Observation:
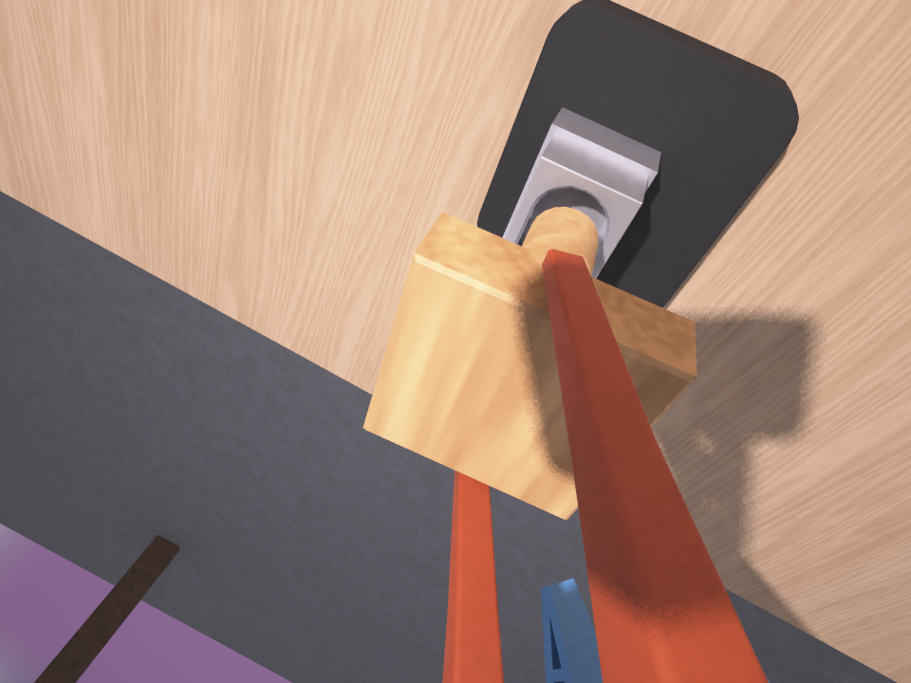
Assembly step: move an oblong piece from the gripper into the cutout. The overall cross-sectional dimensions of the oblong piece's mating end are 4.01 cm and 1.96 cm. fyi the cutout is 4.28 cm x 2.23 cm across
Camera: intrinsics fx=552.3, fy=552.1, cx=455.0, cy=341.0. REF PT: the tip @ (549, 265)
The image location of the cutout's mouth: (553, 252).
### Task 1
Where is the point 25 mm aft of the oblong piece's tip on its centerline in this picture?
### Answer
(533, 313)

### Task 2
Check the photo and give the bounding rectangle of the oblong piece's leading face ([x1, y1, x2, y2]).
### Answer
[509, 209, 594, 313]

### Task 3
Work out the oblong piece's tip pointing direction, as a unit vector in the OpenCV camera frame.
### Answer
[0.29, -0.61, 0.73]

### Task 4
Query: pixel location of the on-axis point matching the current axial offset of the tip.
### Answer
(547, 266)

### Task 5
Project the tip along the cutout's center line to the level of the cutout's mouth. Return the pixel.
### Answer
(554, 251)

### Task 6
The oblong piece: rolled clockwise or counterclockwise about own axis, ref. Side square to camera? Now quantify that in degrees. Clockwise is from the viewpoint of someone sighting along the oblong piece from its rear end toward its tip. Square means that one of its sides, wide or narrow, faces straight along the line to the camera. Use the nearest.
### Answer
8° clockwise

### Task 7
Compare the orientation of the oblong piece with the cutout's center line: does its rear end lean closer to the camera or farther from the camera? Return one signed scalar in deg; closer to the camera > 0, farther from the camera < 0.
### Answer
0

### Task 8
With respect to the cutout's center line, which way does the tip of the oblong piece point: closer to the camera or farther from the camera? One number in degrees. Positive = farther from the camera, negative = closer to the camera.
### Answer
0

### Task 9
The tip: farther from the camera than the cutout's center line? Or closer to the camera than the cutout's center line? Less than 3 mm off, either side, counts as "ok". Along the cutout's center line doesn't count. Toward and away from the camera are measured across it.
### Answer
ok

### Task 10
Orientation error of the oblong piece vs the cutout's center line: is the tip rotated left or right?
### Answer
left

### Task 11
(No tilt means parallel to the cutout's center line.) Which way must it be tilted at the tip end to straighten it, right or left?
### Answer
right

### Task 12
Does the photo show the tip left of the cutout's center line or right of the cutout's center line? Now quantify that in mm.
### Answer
0 mm
